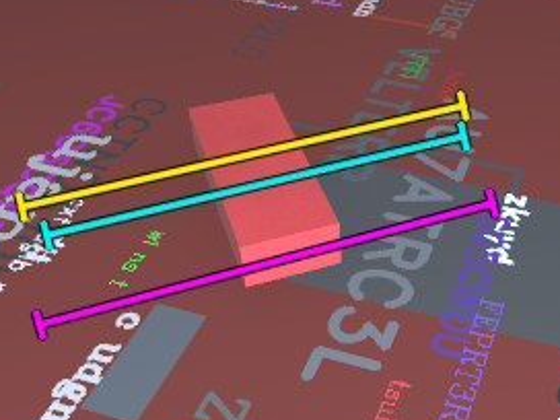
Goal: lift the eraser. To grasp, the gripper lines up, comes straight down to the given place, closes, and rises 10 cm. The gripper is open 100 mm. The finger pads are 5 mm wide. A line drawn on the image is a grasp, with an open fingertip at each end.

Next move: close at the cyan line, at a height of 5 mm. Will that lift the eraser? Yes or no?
Yes
